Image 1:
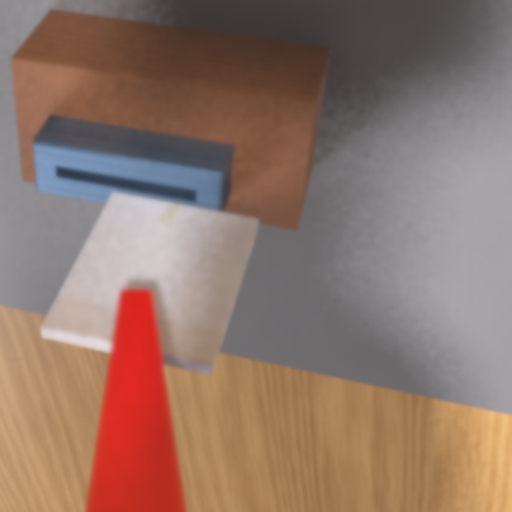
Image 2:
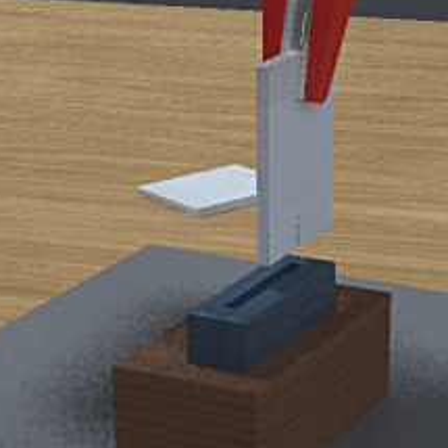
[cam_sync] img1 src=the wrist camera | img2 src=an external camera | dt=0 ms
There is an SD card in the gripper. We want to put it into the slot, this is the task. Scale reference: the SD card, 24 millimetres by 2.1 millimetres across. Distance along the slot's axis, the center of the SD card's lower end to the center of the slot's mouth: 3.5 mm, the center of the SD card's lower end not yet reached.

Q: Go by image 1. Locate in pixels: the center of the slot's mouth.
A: [124, 183]
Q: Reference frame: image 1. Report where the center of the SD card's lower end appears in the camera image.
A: [184, 209]
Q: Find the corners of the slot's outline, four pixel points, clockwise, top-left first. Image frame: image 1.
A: [55, 165], [196, 190], [196, 202], [56, 177]
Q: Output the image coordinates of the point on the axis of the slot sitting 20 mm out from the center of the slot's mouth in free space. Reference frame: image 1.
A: [85, 261]
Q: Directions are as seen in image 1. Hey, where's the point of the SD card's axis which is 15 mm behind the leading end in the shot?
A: [159, 270]
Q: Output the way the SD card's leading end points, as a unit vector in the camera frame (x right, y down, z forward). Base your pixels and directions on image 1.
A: [0.29, -0.60, 0.75]
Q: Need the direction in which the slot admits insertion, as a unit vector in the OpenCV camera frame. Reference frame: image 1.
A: [0.28, -0.60, 0.75]
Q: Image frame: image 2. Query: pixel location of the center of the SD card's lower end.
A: [295, 244]
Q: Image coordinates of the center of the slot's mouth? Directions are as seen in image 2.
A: [264, 285]
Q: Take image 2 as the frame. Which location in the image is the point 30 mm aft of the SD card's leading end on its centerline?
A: [296, 62]
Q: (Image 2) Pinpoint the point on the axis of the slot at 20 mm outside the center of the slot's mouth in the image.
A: [264, 163]
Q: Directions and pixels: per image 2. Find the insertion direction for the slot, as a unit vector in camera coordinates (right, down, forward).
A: [0.00, 0.90, 0.44]
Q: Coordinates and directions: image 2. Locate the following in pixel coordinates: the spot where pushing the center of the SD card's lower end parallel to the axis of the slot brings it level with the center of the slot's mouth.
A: [295, 265]
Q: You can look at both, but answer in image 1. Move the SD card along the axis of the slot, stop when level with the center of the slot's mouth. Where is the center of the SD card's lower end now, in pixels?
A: [189, 196]
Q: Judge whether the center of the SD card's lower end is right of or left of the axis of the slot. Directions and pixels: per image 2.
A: Right
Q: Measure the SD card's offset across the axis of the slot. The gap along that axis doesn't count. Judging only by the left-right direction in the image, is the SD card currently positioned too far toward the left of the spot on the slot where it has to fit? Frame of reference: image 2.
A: No
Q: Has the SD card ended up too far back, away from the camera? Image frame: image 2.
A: Yes
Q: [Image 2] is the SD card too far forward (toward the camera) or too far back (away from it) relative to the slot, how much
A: too far back, 9.8 mm
